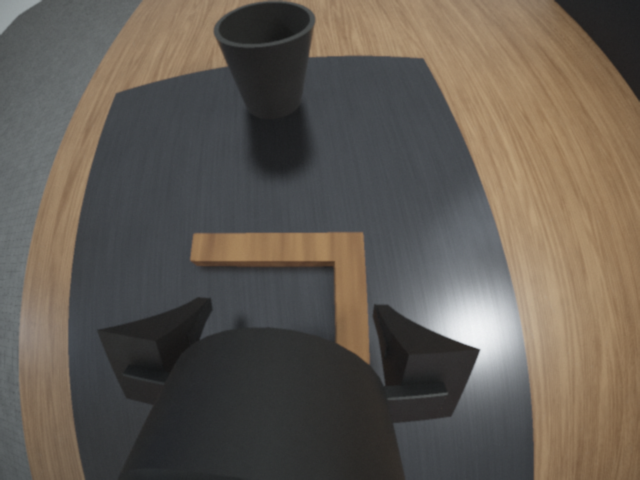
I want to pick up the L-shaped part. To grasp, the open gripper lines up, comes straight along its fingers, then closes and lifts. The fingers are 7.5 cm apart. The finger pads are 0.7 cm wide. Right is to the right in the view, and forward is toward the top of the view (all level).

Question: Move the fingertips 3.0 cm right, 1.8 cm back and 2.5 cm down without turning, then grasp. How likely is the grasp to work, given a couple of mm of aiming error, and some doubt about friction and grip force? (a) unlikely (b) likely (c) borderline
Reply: b
